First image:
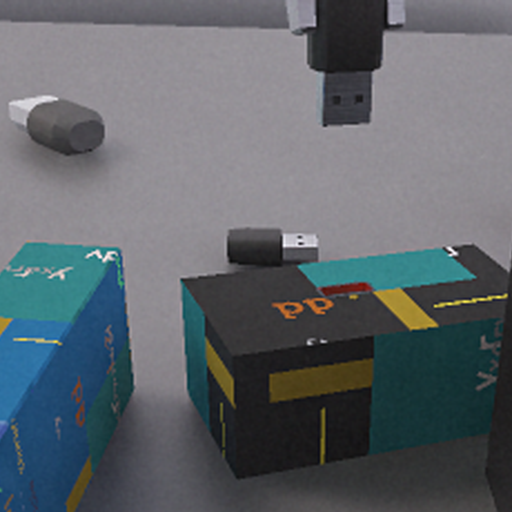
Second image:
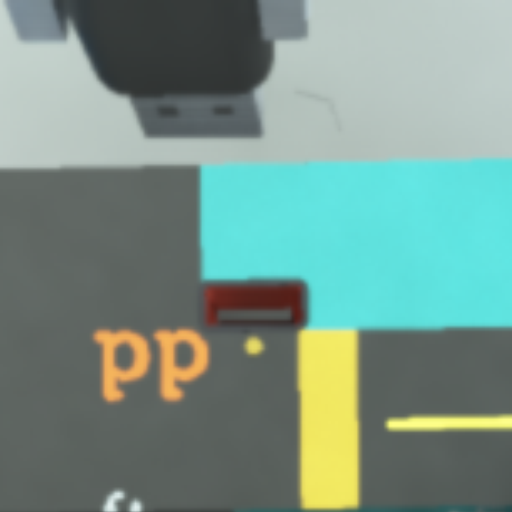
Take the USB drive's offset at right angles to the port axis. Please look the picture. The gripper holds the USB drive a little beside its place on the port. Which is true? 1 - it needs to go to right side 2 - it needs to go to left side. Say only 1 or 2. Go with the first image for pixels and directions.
1
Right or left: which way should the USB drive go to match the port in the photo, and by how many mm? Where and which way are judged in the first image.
Right, 2 mm
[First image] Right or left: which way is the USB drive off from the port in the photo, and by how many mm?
Left, 2 mm
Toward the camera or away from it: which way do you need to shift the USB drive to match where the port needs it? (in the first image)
Toward
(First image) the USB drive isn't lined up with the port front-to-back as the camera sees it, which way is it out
back, away from the camera
